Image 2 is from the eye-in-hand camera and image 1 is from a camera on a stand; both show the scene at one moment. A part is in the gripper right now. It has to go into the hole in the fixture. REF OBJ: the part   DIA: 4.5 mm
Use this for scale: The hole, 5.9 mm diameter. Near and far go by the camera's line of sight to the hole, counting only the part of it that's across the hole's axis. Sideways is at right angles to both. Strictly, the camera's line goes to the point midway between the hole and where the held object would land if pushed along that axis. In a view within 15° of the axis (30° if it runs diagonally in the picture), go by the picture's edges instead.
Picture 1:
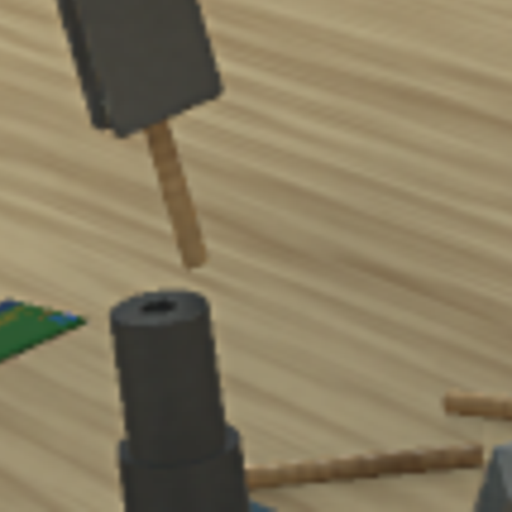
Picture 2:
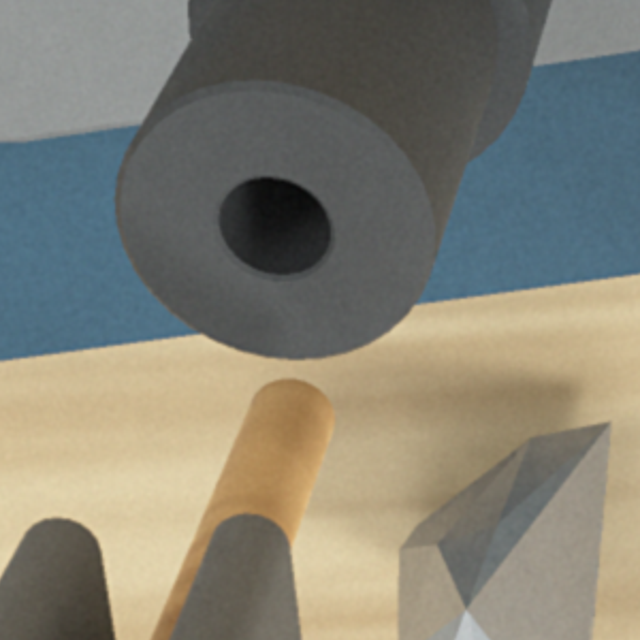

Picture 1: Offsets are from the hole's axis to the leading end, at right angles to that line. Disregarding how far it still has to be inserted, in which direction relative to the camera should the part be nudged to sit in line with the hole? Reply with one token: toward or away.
toward
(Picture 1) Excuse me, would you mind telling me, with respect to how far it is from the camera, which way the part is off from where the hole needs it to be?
Too far from the camera
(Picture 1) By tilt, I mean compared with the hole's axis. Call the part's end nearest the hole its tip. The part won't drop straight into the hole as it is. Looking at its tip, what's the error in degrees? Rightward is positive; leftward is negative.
+8°
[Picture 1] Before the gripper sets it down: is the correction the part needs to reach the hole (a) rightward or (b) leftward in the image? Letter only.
b
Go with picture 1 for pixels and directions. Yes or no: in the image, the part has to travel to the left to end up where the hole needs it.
Yes
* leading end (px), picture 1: [196, 263]
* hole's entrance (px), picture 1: [158, 307]
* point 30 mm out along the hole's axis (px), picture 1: [133, 132]
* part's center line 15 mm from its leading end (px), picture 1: [171, 179]
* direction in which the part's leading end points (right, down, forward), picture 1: [0.28, 0.95, 0.11]
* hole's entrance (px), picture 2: [273, 229]
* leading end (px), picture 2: [291, 416]
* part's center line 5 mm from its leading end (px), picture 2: [274, 461]
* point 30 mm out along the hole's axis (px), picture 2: [114, 586]
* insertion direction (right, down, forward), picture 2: [0.04, -0.54, 0.84]
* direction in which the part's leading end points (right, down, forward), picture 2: [-0.01, -0.43, 0.90]
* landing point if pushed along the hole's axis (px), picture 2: [311, 364]
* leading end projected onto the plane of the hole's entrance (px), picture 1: [200, 292]
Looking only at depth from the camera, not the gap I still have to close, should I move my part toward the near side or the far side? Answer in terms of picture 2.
Toward the near side.
